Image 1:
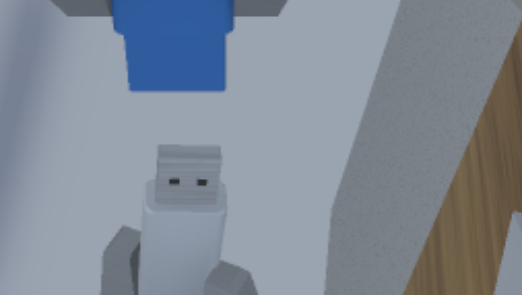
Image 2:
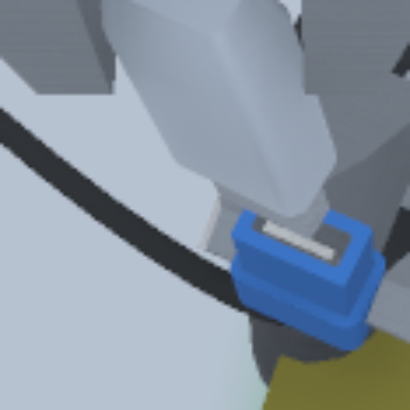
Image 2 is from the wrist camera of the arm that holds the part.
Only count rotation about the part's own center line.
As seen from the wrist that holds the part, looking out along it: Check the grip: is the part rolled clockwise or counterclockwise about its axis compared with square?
clockwise
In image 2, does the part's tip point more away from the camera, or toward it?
away
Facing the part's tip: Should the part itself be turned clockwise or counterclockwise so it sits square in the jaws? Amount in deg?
clockwise, 30 degrees
